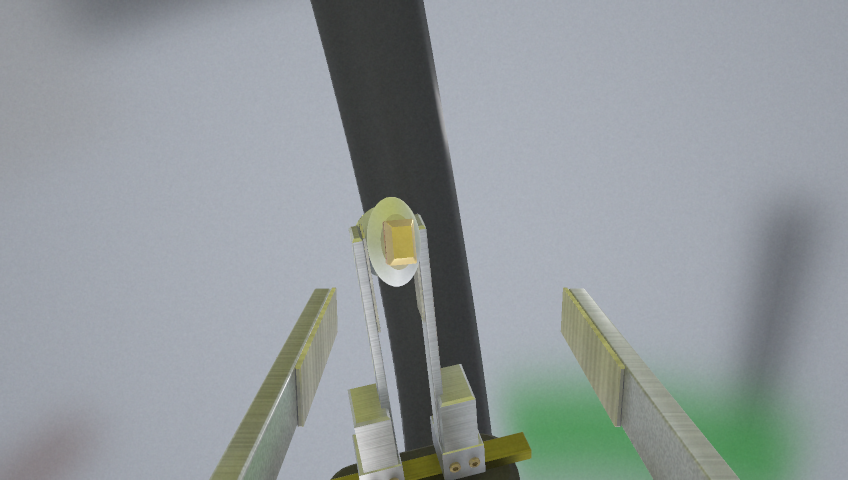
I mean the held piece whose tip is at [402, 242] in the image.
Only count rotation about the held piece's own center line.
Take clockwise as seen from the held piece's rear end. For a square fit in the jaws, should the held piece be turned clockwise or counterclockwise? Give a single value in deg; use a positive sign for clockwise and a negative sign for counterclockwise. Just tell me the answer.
6
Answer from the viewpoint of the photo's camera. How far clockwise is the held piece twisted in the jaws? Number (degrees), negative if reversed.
6
